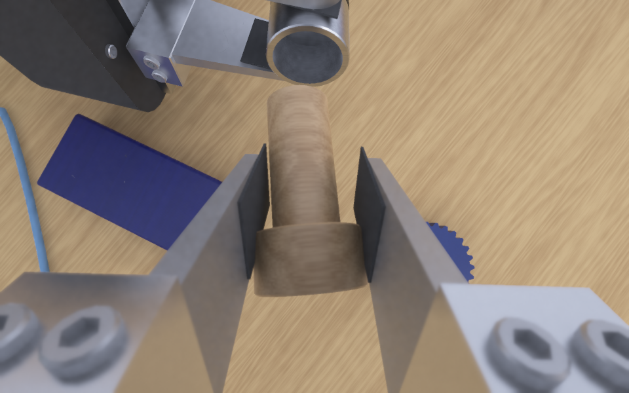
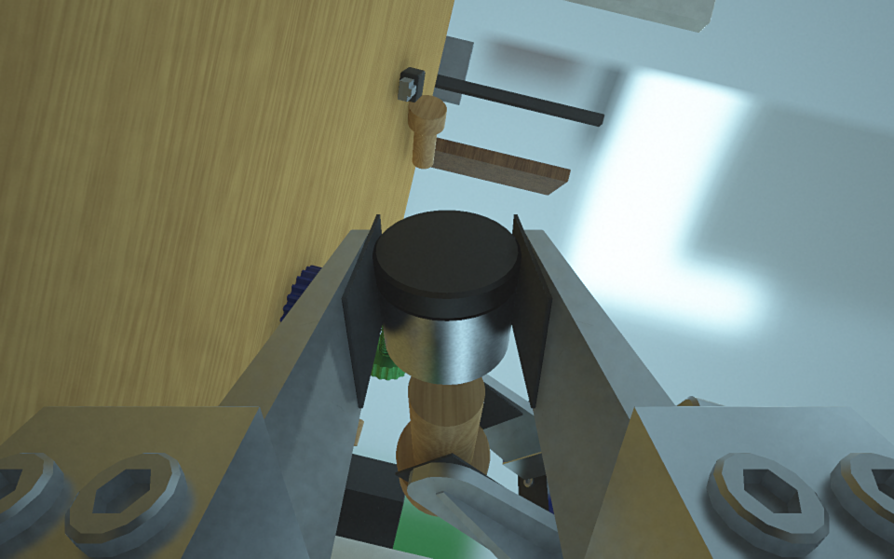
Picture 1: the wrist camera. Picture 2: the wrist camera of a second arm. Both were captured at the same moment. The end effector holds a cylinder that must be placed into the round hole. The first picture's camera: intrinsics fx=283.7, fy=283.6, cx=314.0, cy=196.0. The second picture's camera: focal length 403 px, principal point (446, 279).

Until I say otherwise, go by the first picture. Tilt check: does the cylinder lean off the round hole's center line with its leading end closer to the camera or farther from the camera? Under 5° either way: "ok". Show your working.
If it were straight, the cylinder would be seen about 56° from end-on
It's seen about 58° from end-on
Its rear end leans 58 - 56 = 2° farther from the camera, so its leading end points closer to the camera
Final answer: ok
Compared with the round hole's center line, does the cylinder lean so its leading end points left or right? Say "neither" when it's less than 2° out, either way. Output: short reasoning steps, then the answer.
Leading end at (297, 104)
50 mm back along its center line: (309, 260)
If it were straight, that would be at (289, 260)
The difference has a component of 20.1 px right
At about 3.57 px/mm, that's 20.1 / 3.57 = 5.6 mm
Its rear end leans asin(5.6 / 50) = 6° that way, so its leading end points left
Final answer: Left
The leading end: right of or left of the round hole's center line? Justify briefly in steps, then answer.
Leading end at (297, 104), round hole at (307, 60)
Gap along the axis ≈ 17.5 mm
Pushed straight in, it lands at (299, 59)
Its miss has a component of 8.1 px left
Scale that way ≈ 2.91 px/mm
Offset = 8.1 / 2.91 = 2.8 mm
Final answer: Left
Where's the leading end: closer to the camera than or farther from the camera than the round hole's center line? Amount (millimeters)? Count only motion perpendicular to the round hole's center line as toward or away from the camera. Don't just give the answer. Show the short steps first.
The first picture: leading end at (297, 104), round hole at (307, 60)
The second picture: leading end at (446, 388), round hole at (447, 333)
Let g be the gap along the axis, d the offset away from the first picture's camera, and s the offset to the right in the first picture
s ≈ -2.8 mm
In the first picture it looks 13.0 mm out along the axis: 0.74 g + 0.67 d + 0.01 s = 13.0
In the second picture it looks -0.1 mm across the axis (right is positive): -1.0 d + 0.06 s = -0.1
Solving: g = 17.7 mm, d = -0.1 mm
Final answer: Closer, 0.1 mm
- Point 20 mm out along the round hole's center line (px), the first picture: (305, 111)
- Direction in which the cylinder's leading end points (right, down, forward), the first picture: [-0.08, -0.97, 0.24]
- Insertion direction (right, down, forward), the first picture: [0.03, -0.96, 0.28]
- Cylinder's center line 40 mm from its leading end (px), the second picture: (443, 449)
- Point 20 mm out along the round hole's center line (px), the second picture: (447, 385)
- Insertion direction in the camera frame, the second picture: [0.00, -0.77, -0.64]
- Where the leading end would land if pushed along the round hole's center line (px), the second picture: (446, 343)
